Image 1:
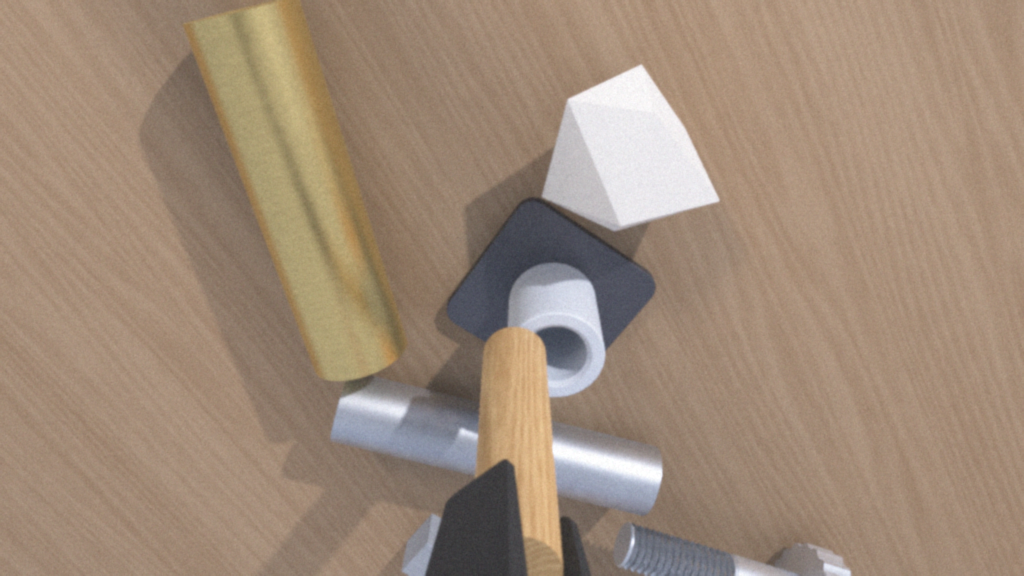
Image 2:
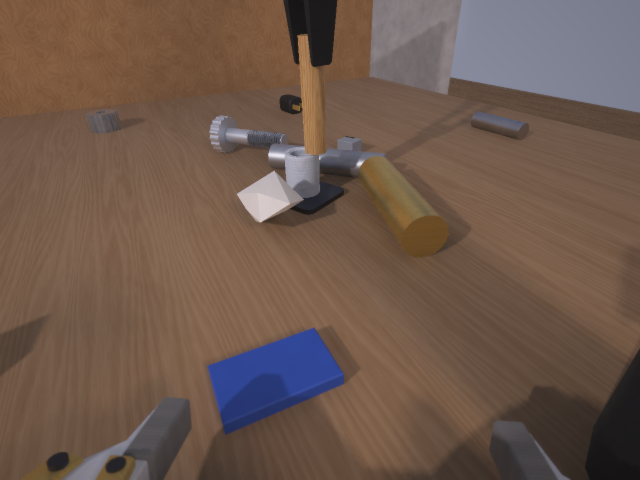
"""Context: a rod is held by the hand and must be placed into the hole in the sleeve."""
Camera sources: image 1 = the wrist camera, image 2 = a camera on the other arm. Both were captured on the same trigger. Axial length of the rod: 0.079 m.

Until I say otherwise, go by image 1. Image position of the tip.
(514, 354)
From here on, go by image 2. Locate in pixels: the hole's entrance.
(301, 152)
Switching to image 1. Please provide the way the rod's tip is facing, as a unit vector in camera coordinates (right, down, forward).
[0.00, -0.42, 0.91]
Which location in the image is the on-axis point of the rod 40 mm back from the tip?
(515, 441)
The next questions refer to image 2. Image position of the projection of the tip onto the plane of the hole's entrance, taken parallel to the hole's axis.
(316, 152)
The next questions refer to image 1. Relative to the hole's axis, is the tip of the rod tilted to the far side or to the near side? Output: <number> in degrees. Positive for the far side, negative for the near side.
1
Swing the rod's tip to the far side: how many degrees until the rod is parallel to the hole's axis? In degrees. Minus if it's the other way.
-1
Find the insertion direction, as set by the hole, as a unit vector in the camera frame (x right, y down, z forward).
[0.02, -0.43, 0.90]
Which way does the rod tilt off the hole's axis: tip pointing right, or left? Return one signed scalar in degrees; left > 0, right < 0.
1
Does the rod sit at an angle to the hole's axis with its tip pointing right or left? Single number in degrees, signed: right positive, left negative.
-1
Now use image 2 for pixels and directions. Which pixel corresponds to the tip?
(316, 151)
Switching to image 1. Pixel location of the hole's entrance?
(555, 356)
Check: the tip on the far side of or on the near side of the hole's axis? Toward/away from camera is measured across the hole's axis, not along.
Near side
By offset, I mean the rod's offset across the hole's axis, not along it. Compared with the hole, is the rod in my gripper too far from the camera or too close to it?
It's too close to the camera.
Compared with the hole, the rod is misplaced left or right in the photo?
Left
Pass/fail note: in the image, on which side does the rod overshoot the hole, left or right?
Left
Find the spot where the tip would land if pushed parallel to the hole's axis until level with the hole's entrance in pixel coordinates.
(514, 351)
